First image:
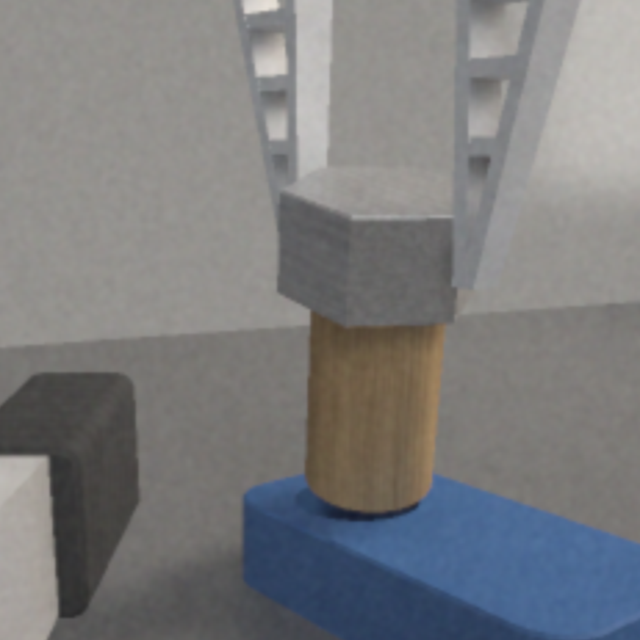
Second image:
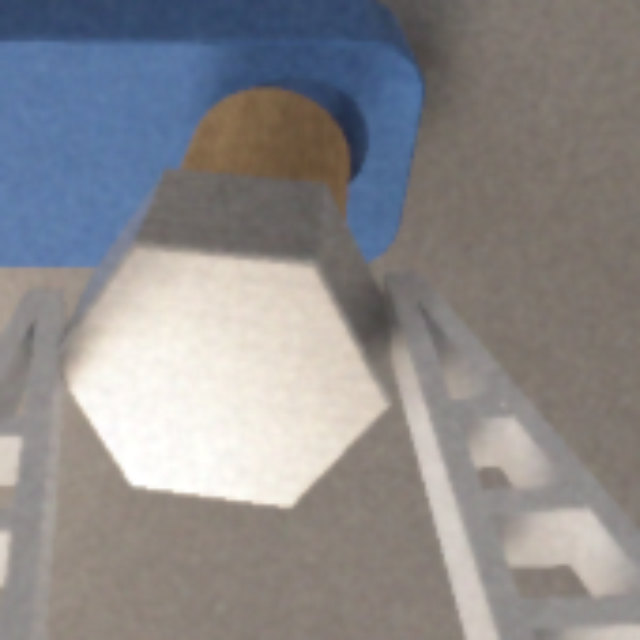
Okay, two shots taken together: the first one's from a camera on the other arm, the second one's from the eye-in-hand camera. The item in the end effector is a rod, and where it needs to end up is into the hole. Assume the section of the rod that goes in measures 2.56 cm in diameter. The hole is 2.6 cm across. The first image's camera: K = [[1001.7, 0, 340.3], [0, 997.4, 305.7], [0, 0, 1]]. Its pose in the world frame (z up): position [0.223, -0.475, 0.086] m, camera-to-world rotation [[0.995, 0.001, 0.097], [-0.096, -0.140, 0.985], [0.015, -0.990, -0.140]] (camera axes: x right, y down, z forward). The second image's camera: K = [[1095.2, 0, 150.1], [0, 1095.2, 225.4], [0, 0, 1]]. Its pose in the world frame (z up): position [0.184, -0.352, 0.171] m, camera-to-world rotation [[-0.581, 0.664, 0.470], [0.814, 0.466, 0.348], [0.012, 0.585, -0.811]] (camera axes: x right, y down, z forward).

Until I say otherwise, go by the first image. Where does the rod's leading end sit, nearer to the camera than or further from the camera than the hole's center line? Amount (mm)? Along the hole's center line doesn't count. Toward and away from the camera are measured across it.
Nearer, 4 mm

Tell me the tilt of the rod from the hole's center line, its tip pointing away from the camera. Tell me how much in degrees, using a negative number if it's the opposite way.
14

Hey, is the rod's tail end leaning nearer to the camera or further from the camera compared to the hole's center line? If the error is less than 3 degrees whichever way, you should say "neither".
Nearer

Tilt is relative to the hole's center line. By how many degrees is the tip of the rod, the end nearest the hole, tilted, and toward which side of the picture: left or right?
2° to the left

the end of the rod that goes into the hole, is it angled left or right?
left
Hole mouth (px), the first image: (357, 499)
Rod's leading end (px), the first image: (368, 476)
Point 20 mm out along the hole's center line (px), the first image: (358, 405)
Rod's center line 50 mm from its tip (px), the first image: (382, 242)
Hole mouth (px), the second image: (289, 147)
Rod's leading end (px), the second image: (268, 163)
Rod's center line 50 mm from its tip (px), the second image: (228, 334)
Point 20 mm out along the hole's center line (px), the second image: (304, 218)
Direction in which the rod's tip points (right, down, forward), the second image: [0.19, -0.46, 0.87]
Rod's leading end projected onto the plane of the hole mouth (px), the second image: (264, 143)
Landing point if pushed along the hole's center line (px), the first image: (367, 505)

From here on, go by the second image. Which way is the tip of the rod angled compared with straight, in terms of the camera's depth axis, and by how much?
Away from the camera, 11°

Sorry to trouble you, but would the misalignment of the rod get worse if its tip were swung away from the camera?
Yes
